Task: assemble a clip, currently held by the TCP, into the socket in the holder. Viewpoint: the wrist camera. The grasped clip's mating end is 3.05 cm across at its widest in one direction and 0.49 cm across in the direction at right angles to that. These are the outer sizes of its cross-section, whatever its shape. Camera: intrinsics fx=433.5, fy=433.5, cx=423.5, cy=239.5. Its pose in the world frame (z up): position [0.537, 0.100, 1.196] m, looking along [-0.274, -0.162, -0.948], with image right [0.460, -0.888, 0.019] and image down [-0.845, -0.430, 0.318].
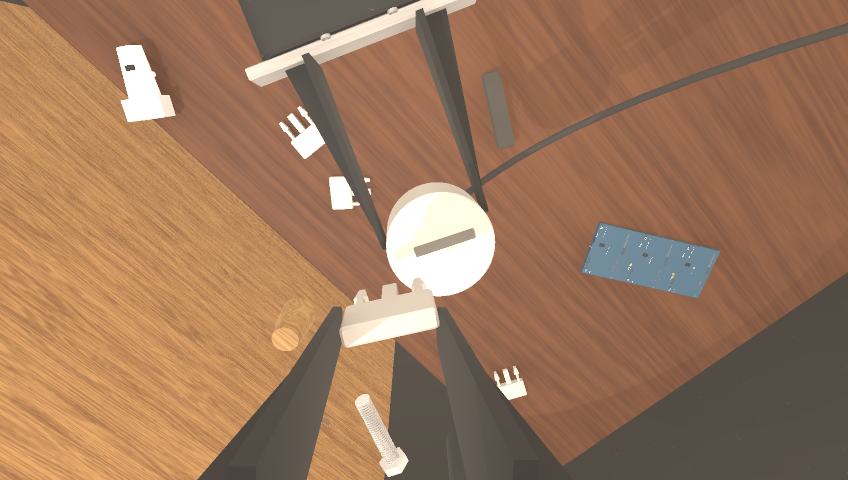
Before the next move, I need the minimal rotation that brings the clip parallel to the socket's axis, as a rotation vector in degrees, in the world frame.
[2, -4, 0]
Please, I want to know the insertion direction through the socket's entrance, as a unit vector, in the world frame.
[-0.04, 0.03, -1.00]
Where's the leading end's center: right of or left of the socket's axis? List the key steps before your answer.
Leading end at [390, 289], socket at [444, 242]
Gap along the axis ≈ 24.5 mm
Pushed straight in, it lands at [390, 268]
Its miss has a component of 57.5 px left
Scale that way ≈ 2.05 px/mm
Offset = 57.5 / 2.05 = 28.0 mm
Final answer: left
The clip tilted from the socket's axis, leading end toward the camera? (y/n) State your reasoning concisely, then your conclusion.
If it were straight, the clip would be seen about 24° from end-on
It's seen about 19° from end-on
Its rear end leans 24 - 19 = 5° toward the camera, so its leading end points away from the camera
Final answer: no
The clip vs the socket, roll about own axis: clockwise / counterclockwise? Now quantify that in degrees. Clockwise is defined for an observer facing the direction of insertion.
clockwise, 7°
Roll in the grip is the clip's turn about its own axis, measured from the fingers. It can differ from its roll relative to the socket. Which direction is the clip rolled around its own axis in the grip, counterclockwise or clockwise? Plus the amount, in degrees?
counterclockwise, 13°
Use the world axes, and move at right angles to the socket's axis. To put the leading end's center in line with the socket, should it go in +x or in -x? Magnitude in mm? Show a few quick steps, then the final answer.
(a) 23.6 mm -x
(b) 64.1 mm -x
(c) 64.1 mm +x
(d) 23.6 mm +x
Move right ≈ 28.1 mm, along [0.58, -0.81, -0.05]
Move away from the camera ≈ -9.0 mm, along [-0.81, -0.59, 0.02]
x: 28.1 × 0.58 + -9.0 × -0.81 = 23.6 mm
Final answer: d
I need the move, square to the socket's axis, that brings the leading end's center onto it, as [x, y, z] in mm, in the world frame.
[23.7, -17.5, -1.6]
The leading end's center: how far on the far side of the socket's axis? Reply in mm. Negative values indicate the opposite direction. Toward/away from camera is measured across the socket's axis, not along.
+9.0
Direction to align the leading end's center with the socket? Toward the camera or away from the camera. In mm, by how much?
toward, 9.0 mm
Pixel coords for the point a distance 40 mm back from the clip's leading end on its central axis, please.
[389, 326]
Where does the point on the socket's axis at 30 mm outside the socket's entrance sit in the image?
[452, 264]
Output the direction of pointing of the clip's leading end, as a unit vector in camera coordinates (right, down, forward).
[-0.07, -0.22, 0.97]
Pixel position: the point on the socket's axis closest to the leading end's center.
[451, 259]
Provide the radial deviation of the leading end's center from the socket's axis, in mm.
29.5 mm
